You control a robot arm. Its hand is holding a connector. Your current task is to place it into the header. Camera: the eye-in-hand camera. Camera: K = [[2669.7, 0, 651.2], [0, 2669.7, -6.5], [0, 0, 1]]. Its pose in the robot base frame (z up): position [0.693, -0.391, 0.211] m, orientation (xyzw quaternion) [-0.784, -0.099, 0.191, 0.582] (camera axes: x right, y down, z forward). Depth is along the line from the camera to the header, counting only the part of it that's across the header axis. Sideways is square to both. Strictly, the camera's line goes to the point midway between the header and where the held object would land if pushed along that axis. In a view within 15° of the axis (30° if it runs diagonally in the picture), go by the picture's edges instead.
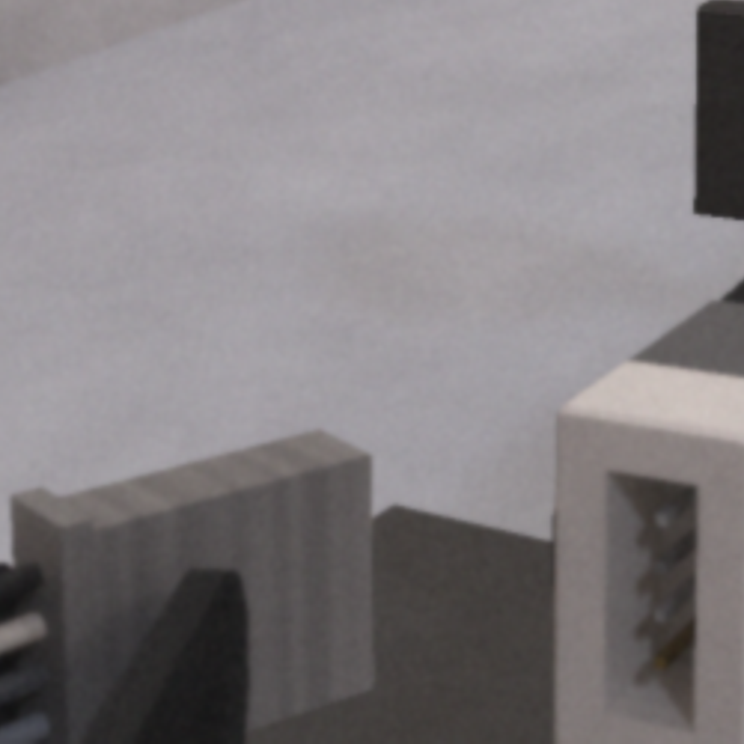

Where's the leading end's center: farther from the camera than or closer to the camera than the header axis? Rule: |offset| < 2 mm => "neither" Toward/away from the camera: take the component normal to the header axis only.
Farther
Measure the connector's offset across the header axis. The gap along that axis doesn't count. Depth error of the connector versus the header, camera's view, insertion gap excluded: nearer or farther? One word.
farther
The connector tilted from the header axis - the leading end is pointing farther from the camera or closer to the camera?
Closer
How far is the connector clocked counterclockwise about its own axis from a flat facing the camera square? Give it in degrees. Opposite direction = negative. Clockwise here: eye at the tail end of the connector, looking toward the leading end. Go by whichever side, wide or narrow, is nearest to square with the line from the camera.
-27
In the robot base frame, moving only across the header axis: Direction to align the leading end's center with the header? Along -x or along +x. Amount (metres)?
+x, 0.019 m
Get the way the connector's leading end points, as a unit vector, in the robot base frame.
[0.44, 0.88, -0.19]
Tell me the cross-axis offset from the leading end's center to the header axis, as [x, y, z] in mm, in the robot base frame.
[19.2, -0.4, -2.8]
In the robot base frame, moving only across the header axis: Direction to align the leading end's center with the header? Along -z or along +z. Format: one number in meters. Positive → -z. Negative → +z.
0.003
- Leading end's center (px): (350, 557)
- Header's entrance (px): (650, 601)
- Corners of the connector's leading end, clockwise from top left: (323, 427), (374, 453), (377, 687), (327, 656)
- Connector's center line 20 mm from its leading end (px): (53, 646)
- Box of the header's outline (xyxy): [603, 469, 698, 733]
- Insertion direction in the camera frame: [0.40, -0.17, 0.90]
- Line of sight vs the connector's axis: 59°
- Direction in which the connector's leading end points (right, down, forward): [0.76, -0.12, 0.63]
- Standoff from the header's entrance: 0.001 m
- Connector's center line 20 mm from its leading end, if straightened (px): (165, 688)
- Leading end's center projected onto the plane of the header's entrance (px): (360, 549)
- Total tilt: 26°
